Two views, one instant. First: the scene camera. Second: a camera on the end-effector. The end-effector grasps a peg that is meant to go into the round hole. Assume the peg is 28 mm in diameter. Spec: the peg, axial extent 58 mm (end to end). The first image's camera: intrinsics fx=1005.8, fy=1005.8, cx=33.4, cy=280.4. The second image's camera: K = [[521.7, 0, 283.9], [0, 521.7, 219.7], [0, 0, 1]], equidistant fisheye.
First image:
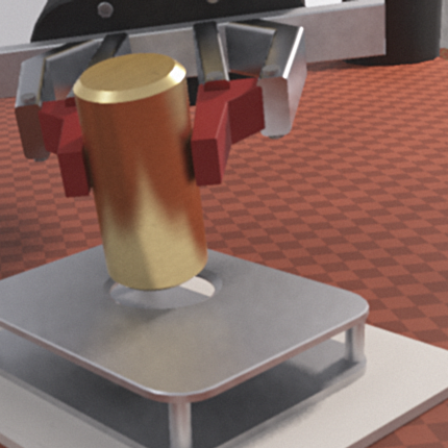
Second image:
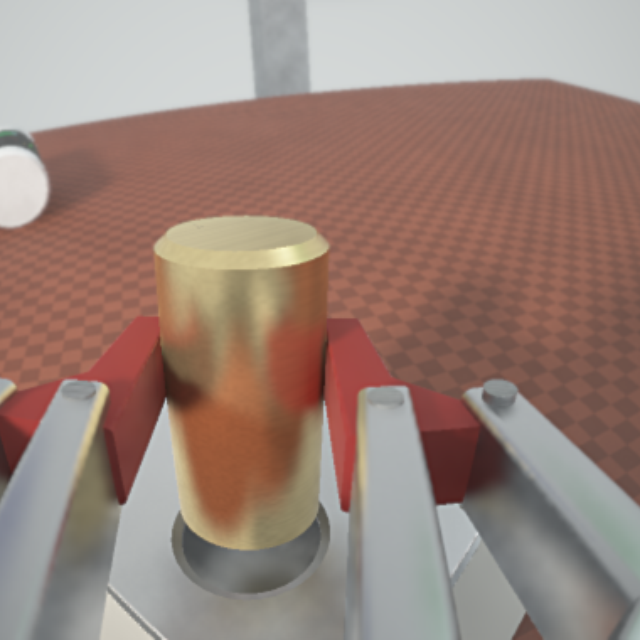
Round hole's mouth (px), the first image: (161, 285)
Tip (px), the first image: (158, 267)
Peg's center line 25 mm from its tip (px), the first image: (145, 187)
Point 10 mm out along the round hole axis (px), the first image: (160, 251)
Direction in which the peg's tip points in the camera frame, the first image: [0.20, 0.83, 0.52]
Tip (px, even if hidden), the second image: (249, 507)
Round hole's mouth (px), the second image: (249, 531)
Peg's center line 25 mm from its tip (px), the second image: (245, 408)
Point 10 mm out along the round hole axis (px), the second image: (244, 505)
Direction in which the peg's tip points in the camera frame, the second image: [0.00, 0.98, 0.21]
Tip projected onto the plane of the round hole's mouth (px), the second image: (252, 523)
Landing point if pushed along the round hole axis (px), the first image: (159, 288)

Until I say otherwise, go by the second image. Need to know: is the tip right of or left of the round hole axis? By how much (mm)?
1 mm right

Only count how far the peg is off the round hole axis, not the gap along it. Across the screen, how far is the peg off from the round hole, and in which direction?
1 mm to the right

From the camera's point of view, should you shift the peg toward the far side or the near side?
The near side

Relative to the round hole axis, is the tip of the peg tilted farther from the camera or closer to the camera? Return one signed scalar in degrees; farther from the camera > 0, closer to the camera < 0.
-10

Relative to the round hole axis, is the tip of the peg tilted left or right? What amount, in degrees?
6° left

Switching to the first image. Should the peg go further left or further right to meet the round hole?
right

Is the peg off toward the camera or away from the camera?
toward the camera

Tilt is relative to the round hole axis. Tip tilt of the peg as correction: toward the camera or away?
As correction, the tip should be tilted 11° toward the camera.

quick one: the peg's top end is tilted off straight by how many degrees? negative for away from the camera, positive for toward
+11°
